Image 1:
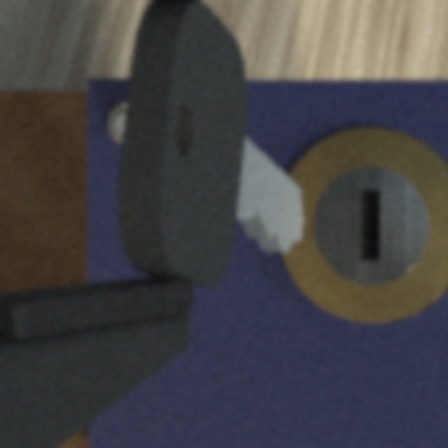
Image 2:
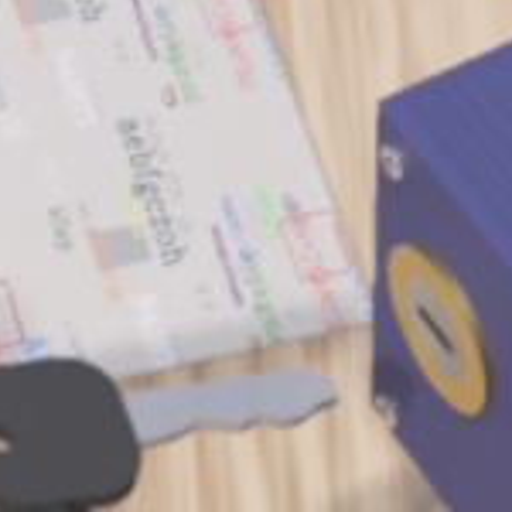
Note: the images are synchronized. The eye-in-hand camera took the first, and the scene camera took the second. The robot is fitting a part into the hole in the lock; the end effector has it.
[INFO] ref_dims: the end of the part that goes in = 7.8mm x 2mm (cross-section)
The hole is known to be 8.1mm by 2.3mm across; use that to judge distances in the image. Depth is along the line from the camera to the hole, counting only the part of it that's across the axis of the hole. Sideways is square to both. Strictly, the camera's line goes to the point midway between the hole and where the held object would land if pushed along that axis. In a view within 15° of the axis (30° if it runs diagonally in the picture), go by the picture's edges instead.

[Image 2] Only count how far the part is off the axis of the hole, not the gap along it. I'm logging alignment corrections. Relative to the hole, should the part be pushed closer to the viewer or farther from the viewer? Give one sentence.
It should be pushed closer to the viewer.
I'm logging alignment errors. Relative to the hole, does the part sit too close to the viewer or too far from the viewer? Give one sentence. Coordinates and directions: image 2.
It sits too far from the viewer.
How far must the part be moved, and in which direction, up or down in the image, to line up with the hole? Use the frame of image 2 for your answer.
1.7 mm up
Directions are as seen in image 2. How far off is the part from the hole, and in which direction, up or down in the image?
1.7 mm down
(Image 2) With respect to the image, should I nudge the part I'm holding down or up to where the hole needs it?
up
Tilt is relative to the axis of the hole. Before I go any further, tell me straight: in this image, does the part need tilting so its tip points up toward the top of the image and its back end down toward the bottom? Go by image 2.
Yes
